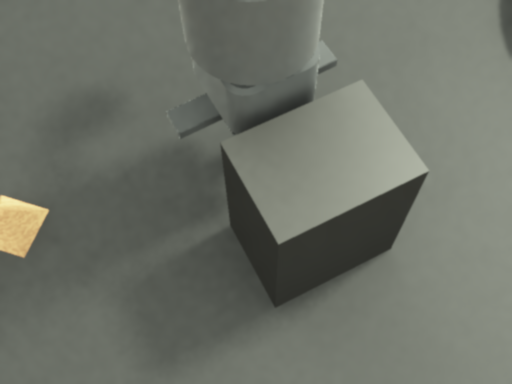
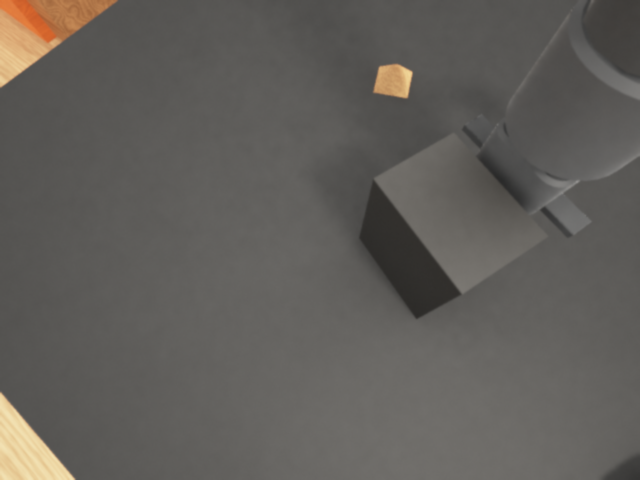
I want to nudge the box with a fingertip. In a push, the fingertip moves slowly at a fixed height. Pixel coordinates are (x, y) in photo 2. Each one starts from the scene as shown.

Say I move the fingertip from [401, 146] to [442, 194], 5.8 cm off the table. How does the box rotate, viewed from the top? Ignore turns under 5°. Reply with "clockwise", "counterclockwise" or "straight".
clockwise

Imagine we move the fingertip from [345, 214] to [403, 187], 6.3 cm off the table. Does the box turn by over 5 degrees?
Yes
